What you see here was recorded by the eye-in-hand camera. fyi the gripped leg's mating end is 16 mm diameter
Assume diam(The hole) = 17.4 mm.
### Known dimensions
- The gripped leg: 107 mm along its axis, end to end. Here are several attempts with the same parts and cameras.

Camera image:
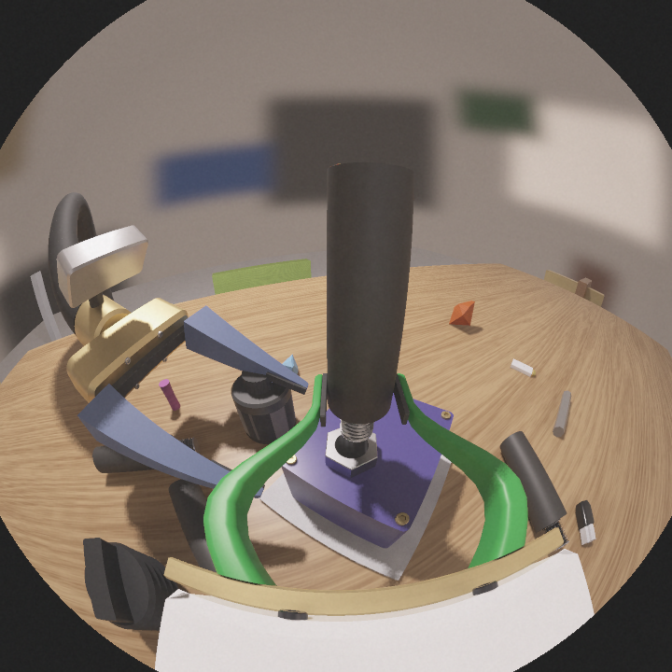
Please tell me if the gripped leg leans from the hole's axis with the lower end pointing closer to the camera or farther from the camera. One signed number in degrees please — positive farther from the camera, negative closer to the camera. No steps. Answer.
0

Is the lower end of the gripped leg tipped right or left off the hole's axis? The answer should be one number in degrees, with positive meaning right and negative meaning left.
0

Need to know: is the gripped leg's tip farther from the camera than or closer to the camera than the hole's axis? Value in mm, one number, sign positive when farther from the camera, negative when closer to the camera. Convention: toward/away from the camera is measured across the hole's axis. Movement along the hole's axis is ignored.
+1.8

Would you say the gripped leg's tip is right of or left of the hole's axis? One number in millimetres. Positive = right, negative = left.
+1.7
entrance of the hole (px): x=351, y=444
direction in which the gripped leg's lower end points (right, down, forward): [0.00, 0.87, 0.48]

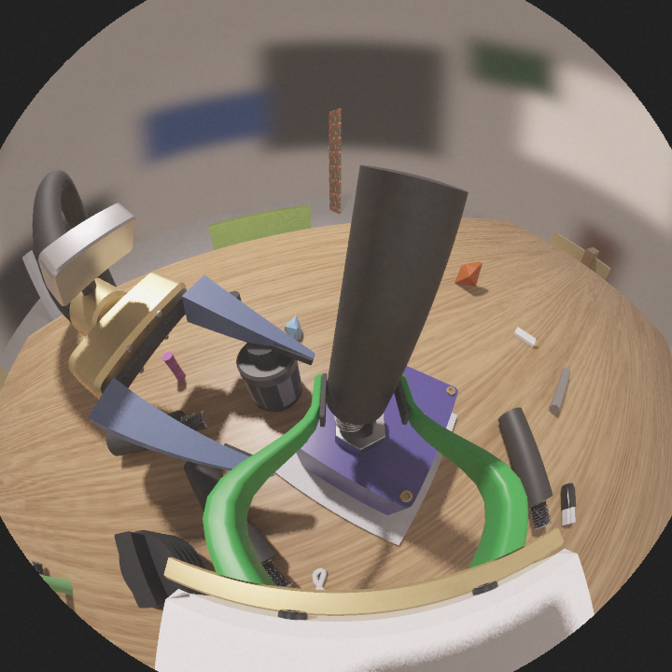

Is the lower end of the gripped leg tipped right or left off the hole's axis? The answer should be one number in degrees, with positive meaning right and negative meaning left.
-6

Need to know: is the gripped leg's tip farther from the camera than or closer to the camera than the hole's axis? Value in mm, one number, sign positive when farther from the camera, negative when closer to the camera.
-1.3

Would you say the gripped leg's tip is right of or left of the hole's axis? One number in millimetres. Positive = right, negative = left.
-5.9
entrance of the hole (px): x=360, y=423
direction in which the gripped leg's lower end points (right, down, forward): [-0.10, 0.73, 0.67]

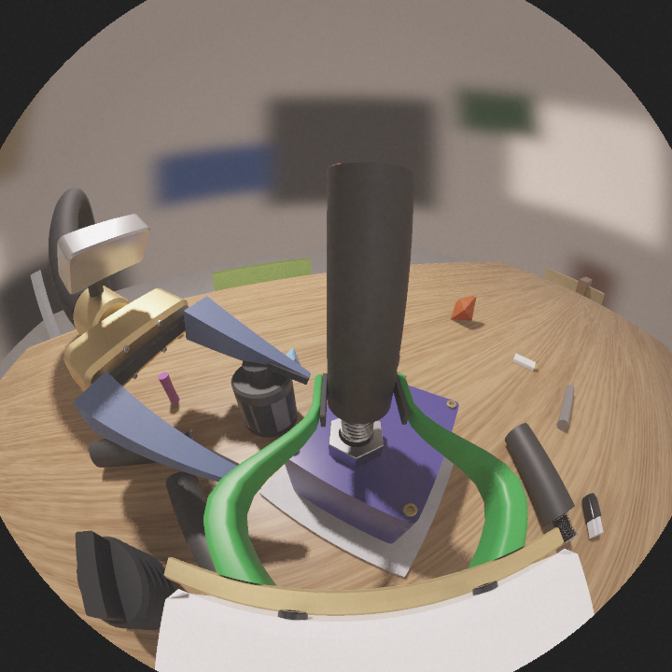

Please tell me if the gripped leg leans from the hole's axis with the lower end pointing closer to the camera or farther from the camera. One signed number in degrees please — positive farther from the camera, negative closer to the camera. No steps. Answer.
0

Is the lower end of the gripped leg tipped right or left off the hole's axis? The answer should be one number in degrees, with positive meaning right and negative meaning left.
0

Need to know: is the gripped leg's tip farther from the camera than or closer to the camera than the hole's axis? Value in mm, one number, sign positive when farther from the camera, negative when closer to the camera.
0.0

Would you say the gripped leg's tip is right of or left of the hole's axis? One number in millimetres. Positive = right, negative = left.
0.0
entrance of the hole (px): x=356, y=432
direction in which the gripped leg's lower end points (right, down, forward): [0.00, 0.87, 0.48]

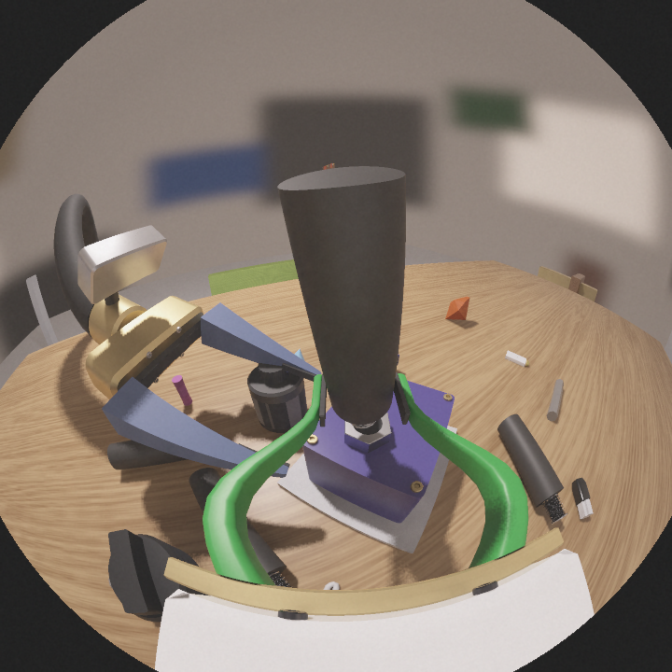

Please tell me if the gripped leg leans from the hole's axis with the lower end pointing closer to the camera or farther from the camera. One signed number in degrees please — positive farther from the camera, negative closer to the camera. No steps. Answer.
+18

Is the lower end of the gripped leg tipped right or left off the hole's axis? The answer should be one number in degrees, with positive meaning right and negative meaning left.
+3

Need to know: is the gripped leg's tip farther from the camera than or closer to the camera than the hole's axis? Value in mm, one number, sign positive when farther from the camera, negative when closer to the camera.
-6.6

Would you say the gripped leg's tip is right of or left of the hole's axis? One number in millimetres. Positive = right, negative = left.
-3.1
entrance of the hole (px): x=367, y=422
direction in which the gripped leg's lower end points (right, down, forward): [0.12, 0.68, 0.72]

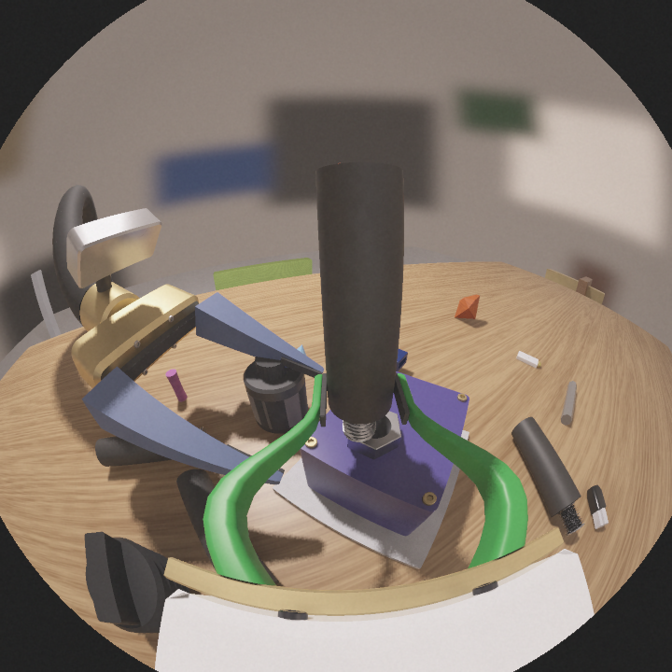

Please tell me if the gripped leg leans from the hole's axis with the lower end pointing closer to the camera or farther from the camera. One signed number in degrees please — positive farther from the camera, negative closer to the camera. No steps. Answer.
+1

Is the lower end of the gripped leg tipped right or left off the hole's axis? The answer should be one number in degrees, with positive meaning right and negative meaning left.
+2

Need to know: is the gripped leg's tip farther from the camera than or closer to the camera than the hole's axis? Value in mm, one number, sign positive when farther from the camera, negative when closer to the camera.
-5.1

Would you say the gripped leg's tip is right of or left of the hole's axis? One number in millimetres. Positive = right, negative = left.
-7.1
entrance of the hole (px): x=374, y=424
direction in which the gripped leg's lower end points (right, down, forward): [0.04, 0.87, 0.48]

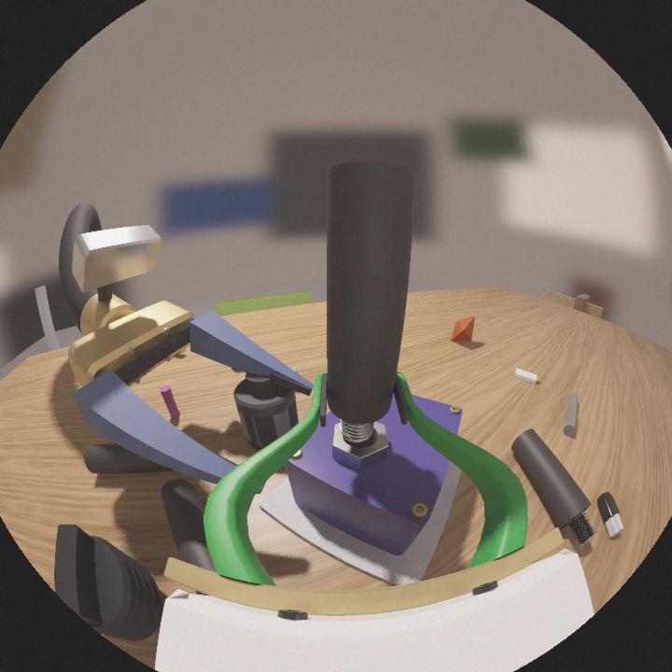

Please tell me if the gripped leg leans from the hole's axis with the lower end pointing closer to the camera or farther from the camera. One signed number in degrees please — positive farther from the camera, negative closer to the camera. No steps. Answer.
+8

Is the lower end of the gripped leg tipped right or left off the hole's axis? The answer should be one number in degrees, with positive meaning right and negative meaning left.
-1

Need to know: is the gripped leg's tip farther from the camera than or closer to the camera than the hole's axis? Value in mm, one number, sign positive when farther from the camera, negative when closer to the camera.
+1.6

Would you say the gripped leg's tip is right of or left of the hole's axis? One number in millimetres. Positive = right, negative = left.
-2.0
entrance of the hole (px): x=360, y=434
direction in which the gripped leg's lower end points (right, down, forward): [0.00, 0.87, 0.48]

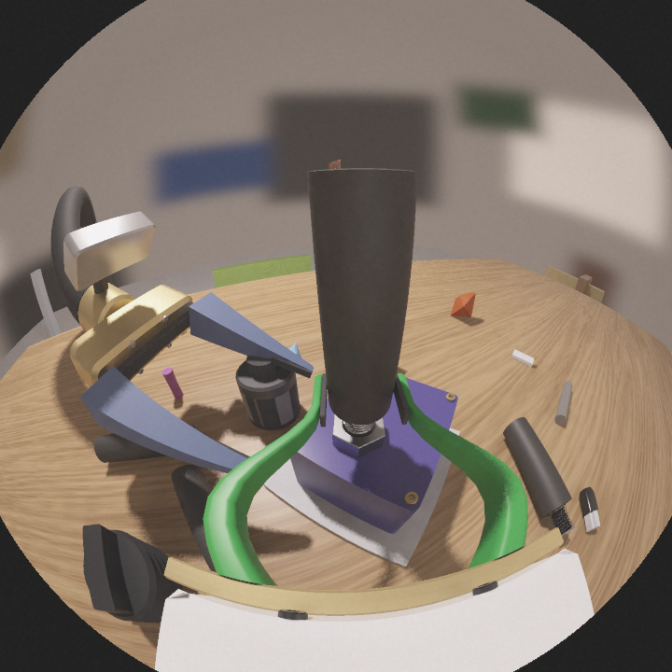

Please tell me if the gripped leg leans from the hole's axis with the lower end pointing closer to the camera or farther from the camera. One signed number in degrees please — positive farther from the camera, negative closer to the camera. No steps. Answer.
+11

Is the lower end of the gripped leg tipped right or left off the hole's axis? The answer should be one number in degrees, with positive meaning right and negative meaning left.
+1

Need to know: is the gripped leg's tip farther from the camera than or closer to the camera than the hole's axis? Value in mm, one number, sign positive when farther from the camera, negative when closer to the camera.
0.0

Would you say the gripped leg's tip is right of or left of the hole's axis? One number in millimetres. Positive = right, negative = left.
-0.1
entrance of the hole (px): x=358, y=423
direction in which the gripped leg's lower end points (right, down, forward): [0.05, 0.76, 0.64]

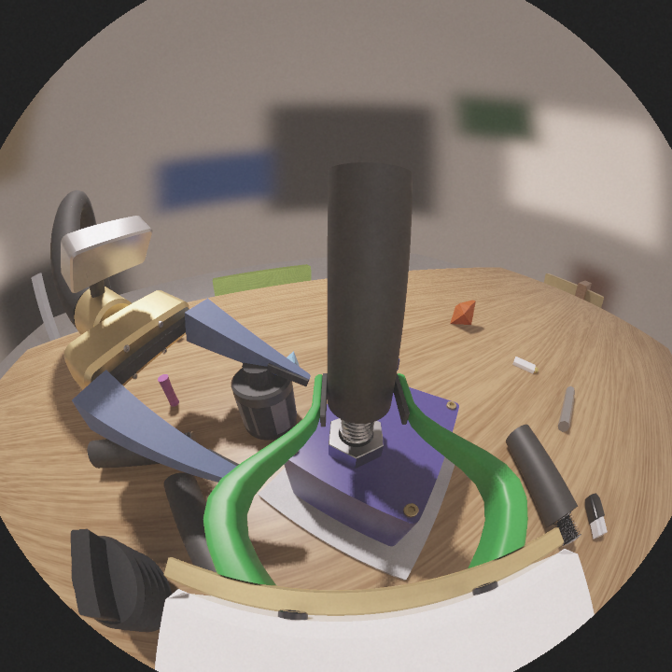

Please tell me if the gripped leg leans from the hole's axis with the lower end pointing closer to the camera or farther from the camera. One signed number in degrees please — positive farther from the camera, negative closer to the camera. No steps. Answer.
0

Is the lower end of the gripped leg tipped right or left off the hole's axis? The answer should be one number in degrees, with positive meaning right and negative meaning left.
0

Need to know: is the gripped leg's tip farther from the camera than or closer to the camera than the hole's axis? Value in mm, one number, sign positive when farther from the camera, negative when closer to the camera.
-0.5

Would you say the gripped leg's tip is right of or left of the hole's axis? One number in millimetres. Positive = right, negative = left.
+0.1
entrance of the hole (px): x=356, y=433
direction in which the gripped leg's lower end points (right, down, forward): [0.00, 0.89, 0.46]
